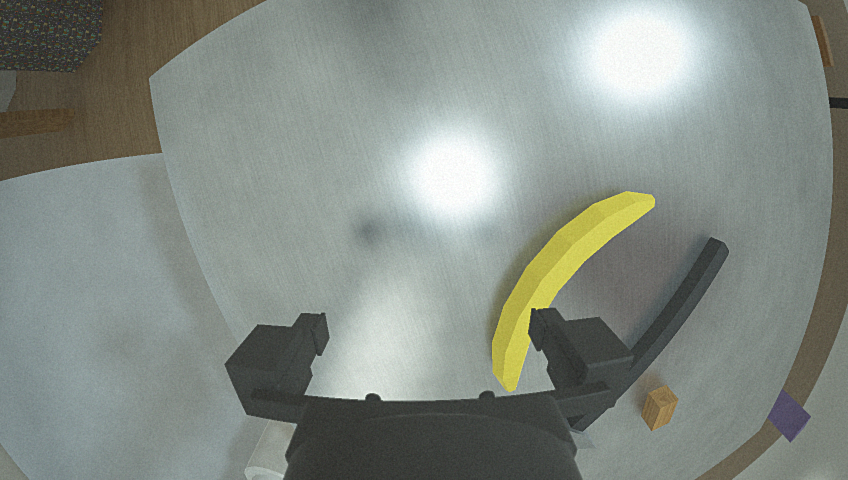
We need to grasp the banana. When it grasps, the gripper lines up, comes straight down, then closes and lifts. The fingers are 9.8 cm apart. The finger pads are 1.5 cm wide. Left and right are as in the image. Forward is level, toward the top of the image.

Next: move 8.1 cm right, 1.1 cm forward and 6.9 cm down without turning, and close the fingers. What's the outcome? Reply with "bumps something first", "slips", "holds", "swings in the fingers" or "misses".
holds

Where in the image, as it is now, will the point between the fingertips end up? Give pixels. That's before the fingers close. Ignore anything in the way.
[544, 255]

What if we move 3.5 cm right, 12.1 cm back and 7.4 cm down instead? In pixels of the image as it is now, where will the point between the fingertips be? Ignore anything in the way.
[466, 396]

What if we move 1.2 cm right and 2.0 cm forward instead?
[456, 286]

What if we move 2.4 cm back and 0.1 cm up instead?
[428, 367]

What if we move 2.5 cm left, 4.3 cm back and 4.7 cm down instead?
[389, 342]

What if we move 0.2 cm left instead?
[424, 326]

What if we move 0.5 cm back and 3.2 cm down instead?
[427, 303]

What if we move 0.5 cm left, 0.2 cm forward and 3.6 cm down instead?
[418, 289]

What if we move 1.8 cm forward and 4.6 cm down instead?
[427, 257]
